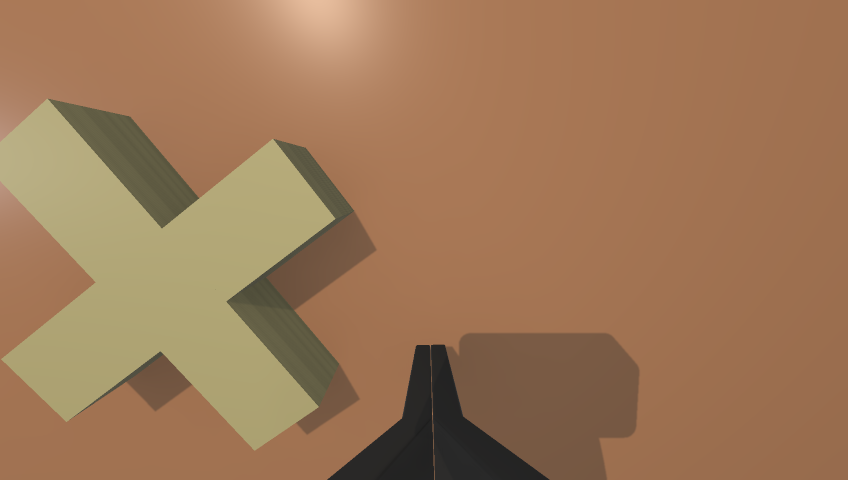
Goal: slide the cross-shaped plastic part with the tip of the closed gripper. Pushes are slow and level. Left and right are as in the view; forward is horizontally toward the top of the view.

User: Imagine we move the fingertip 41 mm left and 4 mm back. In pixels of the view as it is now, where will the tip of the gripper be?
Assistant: (292, 386)

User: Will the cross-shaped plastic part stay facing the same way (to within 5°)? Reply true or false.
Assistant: false

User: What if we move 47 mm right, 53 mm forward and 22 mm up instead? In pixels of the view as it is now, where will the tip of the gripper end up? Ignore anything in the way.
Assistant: (666, 200)

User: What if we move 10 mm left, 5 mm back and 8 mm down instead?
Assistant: (400, 374)
